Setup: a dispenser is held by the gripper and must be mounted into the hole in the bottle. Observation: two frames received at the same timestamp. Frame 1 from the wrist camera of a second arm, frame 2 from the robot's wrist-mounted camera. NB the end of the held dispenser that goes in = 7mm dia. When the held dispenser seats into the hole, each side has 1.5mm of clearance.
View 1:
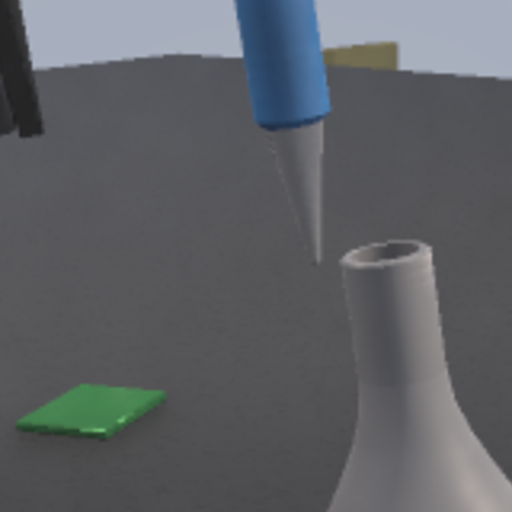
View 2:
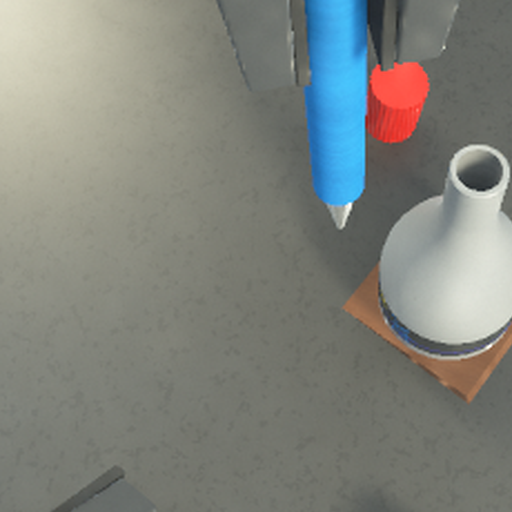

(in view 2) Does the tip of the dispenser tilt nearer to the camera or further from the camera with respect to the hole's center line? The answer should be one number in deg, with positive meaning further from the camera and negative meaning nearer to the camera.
0
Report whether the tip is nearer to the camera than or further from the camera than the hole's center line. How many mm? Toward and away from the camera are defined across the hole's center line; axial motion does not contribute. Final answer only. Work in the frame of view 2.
Nearer, 20.4 mm
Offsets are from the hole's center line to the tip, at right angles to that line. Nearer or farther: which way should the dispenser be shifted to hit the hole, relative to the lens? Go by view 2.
Farther
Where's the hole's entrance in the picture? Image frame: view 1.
x=385, y=252
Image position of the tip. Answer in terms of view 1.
x=315, y=262
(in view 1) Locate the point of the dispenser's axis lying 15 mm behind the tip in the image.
x=296, y=140
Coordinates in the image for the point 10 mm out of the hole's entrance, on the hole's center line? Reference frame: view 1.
x=375, y=183
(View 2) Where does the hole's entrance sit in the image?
x=479, y=170
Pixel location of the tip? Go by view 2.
x=340, y=225
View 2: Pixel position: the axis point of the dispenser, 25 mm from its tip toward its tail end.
x=337, y=163
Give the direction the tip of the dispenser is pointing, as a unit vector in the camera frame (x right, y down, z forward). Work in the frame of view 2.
[0.00, 0.38, 0.93]
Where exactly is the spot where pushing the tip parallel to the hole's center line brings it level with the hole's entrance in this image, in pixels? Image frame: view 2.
x=340, y=241
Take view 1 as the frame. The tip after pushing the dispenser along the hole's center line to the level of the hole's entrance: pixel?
x=324, y=323
